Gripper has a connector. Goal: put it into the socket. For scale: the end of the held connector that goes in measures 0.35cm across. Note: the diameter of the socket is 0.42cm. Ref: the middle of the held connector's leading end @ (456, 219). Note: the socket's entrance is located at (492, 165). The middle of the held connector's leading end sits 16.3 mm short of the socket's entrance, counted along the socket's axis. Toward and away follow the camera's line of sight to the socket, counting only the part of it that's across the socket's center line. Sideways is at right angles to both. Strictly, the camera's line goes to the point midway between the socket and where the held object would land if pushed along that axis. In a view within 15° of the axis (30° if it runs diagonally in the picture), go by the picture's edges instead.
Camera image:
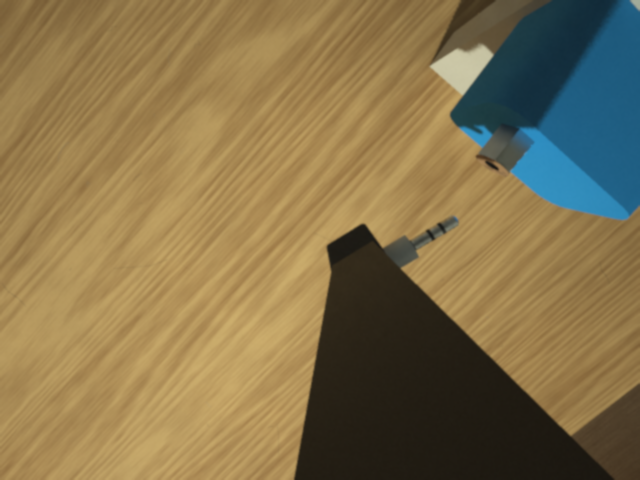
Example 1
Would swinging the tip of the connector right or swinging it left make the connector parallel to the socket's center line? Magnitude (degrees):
left, 20 deg

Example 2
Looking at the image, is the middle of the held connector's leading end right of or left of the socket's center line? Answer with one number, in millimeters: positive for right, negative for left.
1.7

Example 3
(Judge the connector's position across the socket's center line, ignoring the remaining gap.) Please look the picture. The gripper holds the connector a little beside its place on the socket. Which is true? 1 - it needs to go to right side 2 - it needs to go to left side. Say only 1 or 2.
2

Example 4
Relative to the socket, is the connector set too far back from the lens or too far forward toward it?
Too far back from the lens, 1.8 mm.

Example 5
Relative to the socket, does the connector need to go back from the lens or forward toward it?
Forward toward the lens, 1.8 mm.
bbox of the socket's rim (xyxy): [484, 160, 499, 170]
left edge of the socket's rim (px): (484, 161)
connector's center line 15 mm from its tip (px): (408, 248)
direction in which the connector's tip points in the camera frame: [0.84, -0.52, -0.12]
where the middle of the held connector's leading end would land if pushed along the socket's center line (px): (496, 170)
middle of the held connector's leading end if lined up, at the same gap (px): (451, 215)
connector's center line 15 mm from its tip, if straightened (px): (421, 262)
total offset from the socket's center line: 2.5 mm
